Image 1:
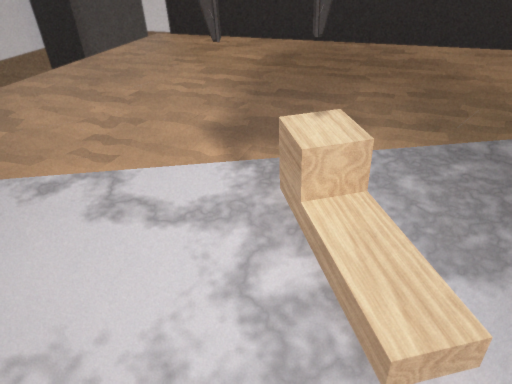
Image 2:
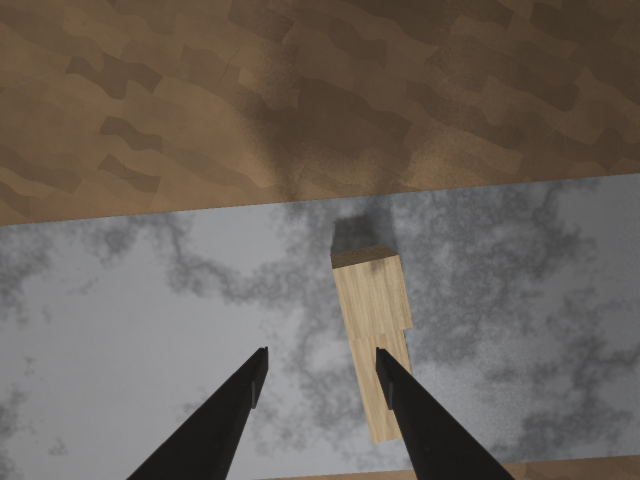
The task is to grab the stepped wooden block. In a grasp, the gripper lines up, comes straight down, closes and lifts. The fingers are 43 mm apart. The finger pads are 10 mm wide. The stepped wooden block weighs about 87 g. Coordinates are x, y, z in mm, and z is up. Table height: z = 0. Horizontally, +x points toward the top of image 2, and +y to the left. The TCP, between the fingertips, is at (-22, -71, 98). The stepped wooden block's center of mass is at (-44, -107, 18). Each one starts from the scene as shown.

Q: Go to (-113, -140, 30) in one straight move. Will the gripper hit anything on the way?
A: No

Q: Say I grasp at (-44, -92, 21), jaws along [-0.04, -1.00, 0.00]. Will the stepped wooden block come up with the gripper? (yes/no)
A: no

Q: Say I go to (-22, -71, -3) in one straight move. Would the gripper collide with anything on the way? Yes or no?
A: Yes

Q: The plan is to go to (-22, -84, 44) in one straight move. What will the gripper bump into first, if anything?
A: The stepped wooden block

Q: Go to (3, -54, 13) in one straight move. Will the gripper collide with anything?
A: Yes
